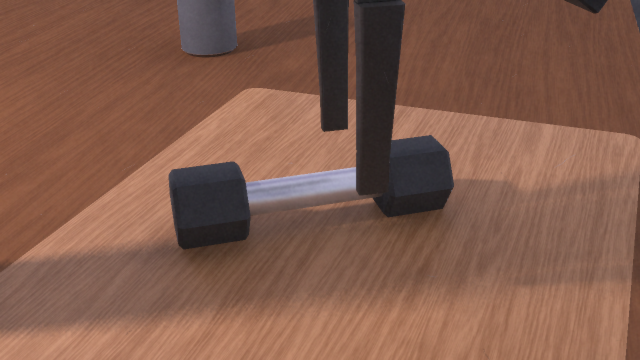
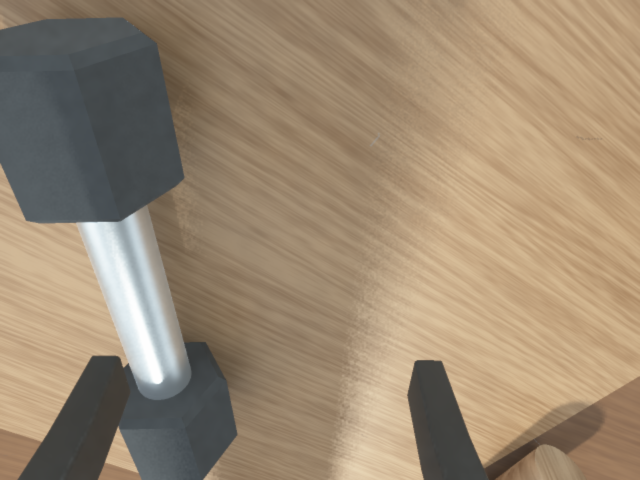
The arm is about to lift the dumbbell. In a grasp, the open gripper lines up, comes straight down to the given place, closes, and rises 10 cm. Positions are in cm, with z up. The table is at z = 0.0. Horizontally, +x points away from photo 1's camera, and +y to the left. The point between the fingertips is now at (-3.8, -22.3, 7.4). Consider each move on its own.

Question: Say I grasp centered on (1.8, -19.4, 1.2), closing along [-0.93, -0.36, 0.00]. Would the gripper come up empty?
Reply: No.

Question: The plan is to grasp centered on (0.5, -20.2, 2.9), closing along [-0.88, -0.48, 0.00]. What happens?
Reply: It slips out of the fingers as they lift.

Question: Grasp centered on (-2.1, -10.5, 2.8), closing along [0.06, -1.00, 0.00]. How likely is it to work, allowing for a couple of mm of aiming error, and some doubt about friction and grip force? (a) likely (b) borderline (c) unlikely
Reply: c
